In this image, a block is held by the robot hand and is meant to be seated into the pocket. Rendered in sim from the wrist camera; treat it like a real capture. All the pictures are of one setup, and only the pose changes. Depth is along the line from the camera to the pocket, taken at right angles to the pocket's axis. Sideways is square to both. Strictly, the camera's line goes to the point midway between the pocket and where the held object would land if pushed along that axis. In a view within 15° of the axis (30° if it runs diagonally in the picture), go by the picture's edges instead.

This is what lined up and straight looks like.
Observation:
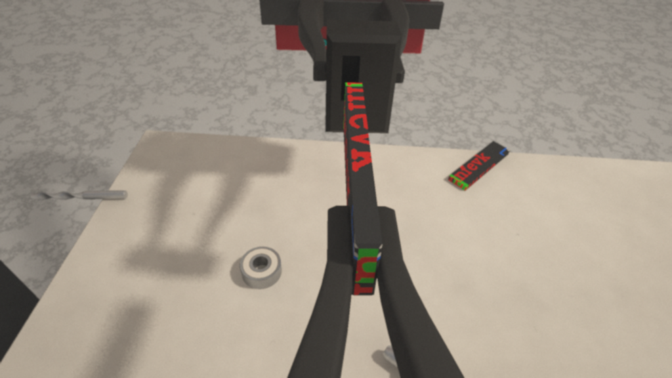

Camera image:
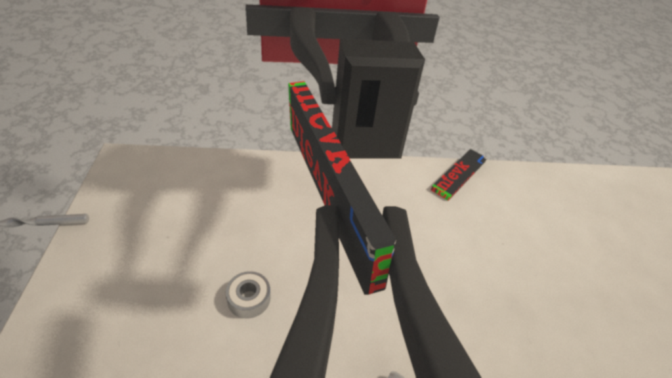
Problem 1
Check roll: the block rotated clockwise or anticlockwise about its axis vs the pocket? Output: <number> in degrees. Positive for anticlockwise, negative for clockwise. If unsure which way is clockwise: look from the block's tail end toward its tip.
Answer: 3.1
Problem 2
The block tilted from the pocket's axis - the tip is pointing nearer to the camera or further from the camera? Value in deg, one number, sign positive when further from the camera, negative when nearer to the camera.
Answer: -3.5
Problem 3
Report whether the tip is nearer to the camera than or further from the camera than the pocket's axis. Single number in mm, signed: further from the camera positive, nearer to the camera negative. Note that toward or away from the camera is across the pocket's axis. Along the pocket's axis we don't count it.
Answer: -8.2
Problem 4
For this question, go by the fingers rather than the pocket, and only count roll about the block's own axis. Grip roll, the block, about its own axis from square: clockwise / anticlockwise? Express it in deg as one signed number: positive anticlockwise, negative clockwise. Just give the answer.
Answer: -0.2
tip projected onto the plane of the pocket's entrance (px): (296, 100)
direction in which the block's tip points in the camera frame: [-0.32, -0.65, 0.69]

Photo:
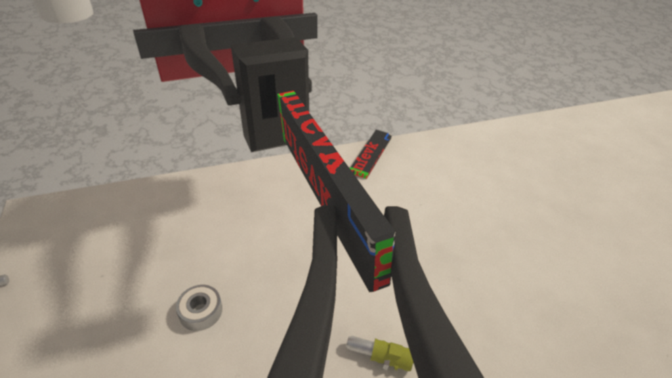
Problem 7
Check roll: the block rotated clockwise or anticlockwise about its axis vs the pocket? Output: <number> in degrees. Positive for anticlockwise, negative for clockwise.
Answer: 3.1
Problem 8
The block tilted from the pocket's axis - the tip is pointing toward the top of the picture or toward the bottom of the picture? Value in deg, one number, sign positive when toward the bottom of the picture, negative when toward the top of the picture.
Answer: 0.7
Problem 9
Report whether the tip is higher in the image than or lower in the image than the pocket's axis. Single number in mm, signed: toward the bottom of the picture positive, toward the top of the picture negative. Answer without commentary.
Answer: -6.5
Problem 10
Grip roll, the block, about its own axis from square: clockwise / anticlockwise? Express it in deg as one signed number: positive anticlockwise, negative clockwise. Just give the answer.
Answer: 3.8
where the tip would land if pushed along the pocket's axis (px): (266, 83)
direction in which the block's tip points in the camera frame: [-0.37, -0.58, 0.72]

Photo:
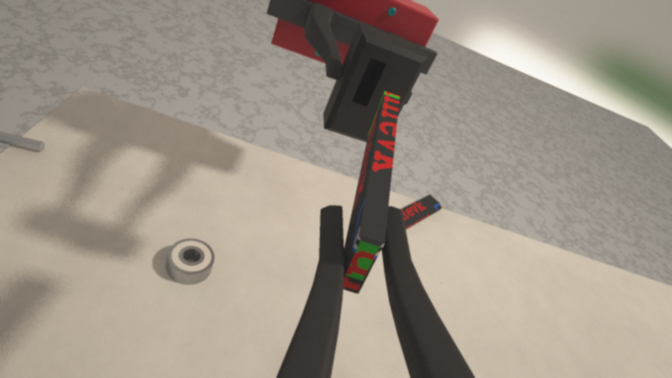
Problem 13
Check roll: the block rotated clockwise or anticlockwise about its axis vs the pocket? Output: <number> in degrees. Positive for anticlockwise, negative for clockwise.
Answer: 5.5
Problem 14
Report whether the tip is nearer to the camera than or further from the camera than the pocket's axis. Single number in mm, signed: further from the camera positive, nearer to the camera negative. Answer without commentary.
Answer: 4.1
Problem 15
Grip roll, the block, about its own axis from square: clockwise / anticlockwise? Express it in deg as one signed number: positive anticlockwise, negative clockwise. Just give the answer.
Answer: -13.6
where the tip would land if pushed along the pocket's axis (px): (375, 90)
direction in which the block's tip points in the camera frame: [0.17, -0.60, 0.78]

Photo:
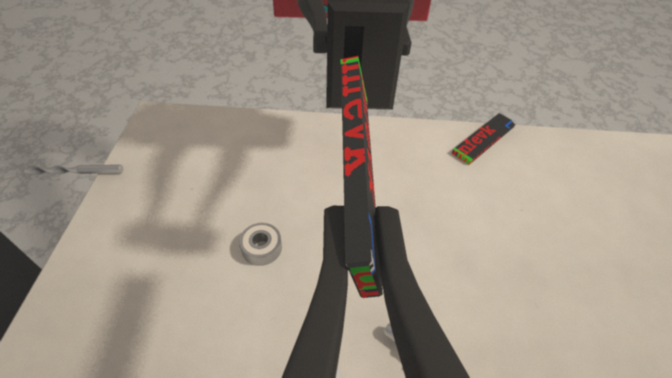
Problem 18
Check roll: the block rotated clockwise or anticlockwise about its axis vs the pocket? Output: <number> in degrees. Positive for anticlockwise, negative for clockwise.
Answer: 14.5
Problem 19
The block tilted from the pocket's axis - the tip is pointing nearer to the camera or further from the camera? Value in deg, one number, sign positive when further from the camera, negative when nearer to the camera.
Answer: -6.8
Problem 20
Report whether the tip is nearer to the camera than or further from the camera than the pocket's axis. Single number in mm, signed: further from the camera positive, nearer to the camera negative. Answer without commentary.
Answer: 0.5
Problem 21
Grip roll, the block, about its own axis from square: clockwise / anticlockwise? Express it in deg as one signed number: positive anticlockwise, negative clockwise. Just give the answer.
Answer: 14.5
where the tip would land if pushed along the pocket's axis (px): (352, 53)
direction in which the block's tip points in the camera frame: [-0.01, -0.79, 0.61]

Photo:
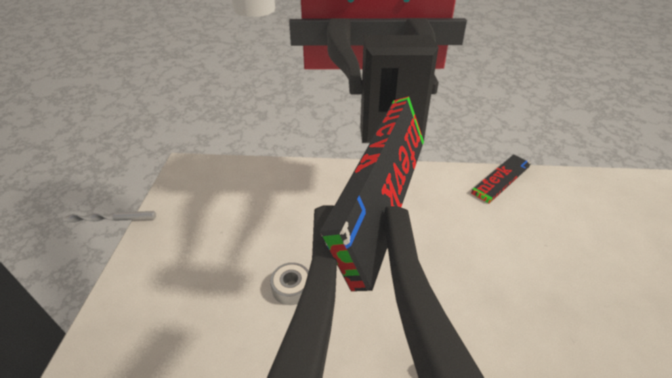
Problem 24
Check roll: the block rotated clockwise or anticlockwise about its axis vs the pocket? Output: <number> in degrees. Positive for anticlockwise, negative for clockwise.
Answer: 24.2
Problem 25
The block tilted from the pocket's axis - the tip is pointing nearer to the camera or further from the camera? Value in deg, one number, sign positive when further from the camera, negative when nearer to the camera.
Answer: 8.6
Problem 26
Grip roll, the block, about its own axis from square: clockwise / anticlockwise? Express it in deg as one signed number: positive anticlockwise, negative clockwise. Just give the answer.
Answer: 25.8
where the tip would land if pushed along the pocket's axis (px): (399, 90)
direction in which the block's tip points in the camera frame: [0.33, -0.56, 0.76]
